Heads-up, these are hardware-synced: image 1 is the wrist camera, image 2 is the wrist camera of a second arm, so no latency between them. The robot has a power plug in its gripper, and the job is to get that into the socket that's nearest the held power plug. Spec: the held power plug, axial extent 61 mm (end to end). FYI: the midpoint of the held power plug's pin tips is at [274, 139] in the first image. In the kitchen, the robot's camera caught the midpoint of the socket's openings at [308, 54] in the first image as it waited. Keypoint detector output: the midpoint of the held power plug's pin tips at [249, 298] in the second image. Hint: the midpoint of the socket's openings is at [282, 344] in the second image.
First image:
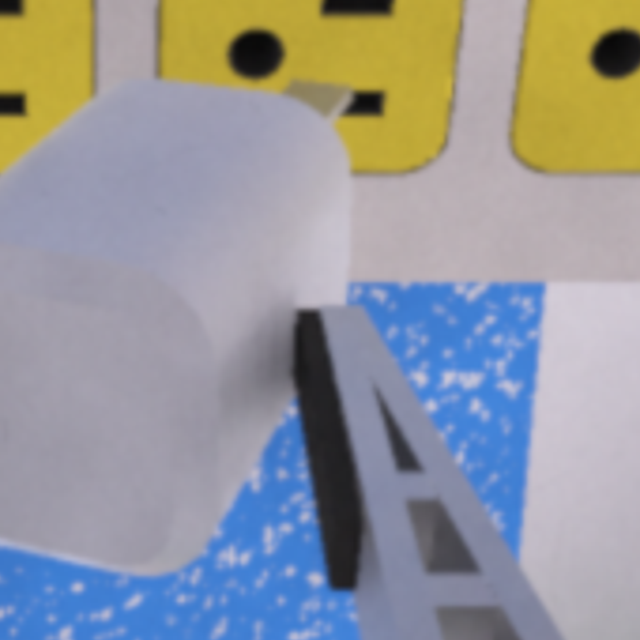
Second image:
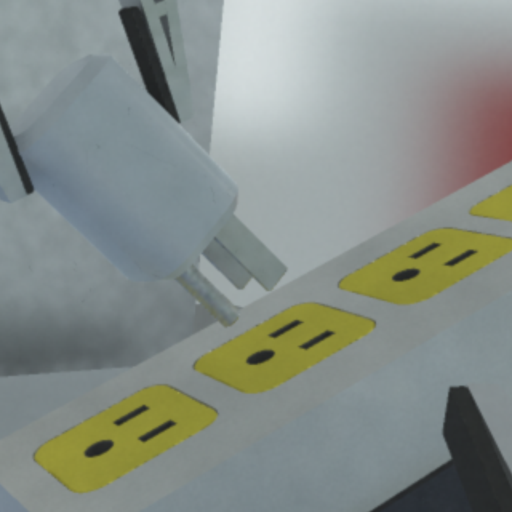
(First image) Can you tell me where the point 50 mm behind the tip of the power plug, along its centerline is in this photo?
[88, 358]
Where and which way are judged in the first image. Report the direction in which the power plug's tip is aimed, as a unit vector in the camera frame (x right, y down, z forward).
[0.38, -0.32, 0.87]
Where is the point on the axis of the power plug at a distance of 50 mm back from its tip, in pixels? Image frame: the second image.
[83, 134]
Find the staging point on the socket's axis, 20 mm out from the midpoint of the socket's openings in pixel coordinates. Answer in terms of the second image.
[253, 262]
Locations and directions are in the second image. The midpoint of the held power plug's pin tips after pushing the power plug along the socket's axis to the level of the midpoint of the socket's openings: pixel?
[270, 358]
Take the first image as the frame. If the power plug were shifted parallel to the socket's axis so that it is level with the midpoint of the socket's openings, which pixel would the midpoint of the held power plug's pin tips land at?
[262, 77]
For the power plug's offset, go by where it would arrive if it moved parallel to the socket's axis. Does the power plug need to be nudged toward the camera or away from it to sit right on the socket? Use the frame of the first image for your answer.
Toward it
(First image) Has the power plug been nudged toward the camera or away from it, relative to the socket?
Away from it
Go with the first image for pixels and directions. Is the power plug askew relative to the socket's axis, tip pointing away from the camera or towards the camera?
away
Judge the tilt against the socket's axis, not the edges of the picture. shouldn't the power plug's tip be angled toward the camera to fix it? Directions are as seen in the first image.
yes
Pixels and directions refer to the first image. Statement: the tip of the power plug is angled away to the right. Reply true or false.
true
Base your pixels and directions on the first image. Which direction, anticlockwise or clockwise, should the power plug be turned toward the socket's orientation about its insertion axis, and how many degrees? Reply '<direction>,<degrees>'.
clockwise,3
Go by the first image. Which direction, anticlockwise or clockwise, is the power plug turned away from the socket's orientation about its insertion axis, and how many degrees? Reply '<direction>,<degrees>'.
anticlockwise,3
